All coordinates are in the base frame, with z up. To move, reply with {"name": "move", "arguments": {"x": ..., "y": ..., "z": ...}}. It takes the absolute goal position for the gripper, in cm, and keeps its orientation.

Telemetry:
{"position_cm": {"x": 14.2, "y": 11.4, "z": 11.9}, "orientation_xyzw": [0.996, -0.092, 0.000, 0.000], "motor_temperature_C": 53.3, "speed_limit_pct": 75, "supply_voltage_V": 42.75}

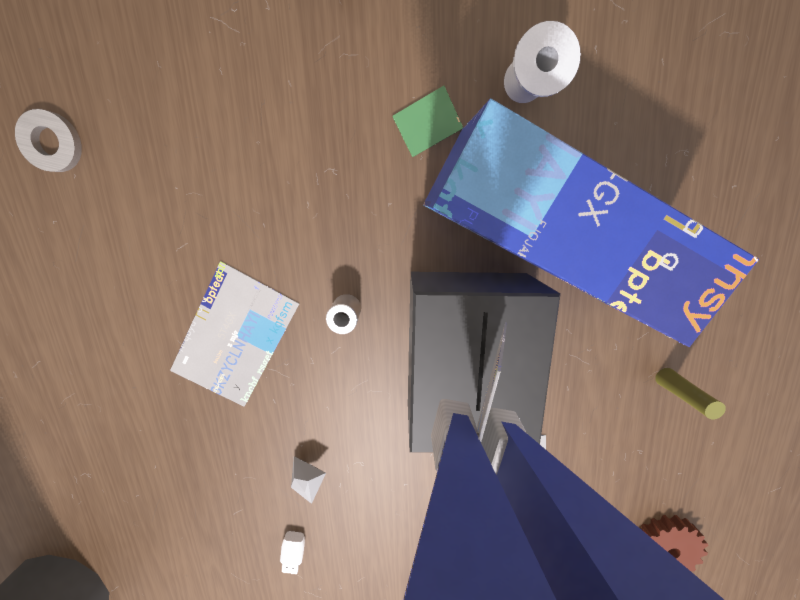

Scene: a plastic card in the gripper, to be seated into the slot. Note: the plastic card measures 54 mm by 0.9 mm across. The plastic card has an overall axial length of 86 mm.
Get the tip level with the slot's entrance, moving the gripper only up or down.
{"name": "move", "arguments": {"x": 14.2, "y": 11.4, "z": 10.9}}
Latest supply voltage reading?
42.75 V
